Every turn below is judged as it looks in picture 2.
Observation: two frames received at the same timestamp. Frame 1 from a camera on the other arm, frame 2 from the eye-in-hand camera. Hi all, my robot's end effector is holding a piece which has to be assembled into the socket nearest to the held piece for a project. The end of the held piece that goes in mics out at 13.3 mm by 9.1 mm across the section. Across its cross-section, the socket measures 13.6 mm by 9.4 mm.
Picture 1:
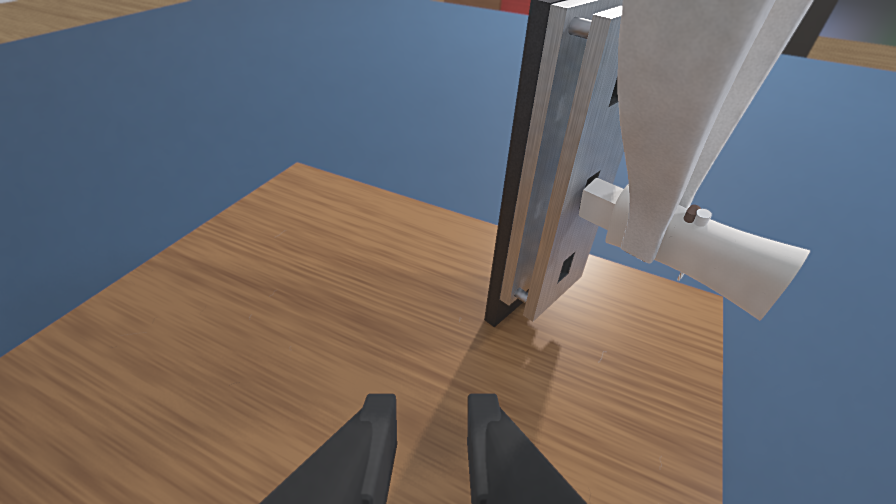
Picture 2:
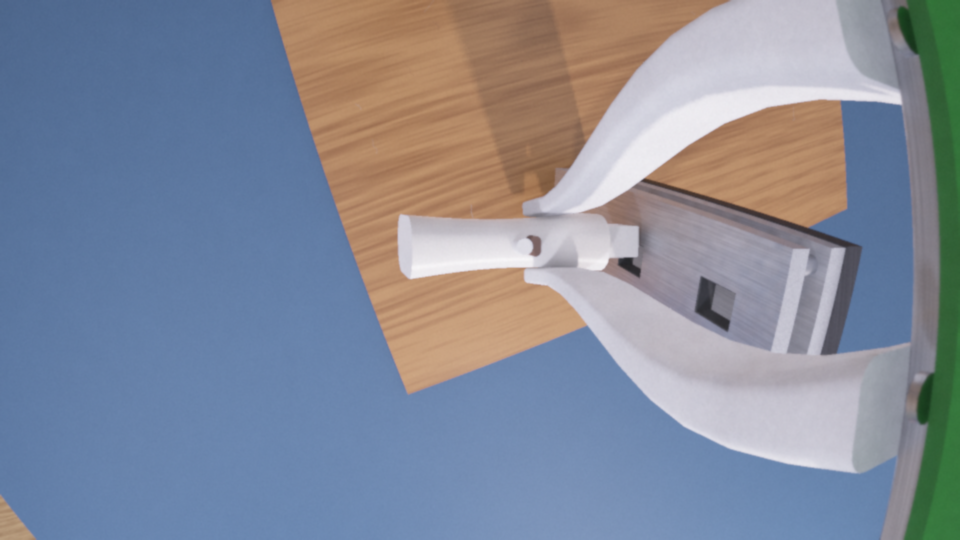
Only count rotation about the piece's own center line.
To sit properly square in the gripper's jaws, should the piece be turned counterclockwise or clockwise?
Counterclockwise
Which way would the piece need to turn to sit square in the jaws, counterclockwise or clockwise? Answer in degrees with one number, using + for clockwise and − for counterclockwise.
-6
